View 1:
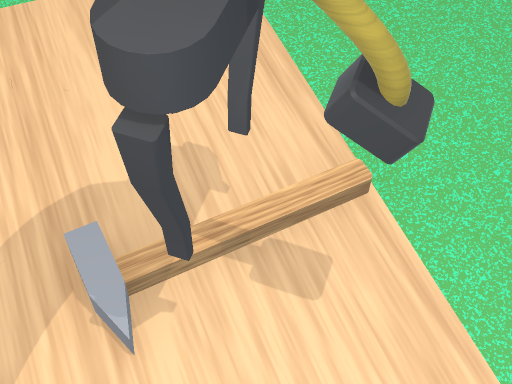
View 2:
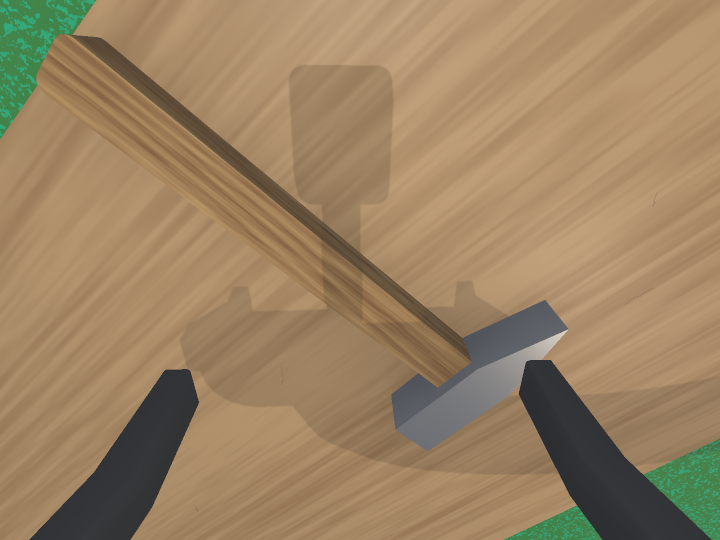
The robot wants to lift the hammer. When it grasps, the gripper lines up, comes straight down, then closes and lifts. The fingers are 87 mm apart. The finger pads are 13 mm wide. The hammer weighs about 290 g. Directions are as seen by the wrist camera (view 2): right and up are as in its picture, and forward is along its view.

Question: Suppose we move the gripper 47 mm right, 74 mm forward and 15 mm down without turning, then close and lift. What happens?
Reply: It's held firmly, and lifts cleanly.
